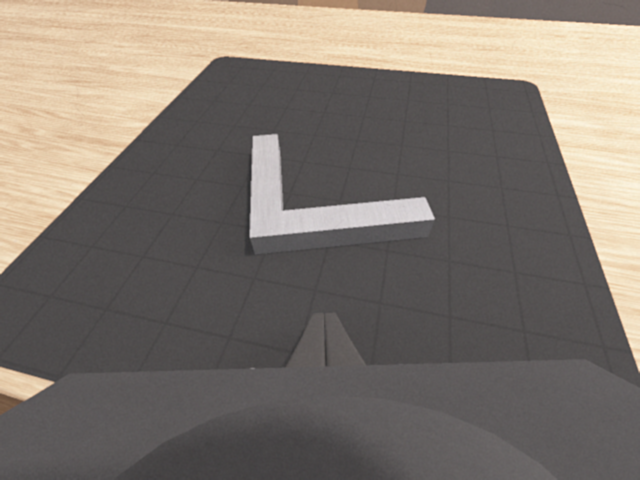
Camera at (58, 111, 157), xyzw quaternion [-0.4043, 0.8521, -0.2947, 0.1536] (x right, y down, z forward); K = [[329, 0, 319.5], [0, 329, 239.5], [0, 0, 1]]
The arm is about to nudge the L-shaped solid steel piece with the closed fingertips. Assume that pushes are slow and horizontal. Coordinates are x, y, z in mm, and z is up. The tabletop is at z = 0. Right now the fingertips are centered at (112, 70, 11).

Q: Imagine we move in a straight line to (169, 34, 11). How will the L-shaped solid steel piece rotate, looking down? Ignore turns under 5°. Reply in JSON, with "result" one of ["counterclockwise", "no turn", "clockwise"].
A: {"result": "no turn"}
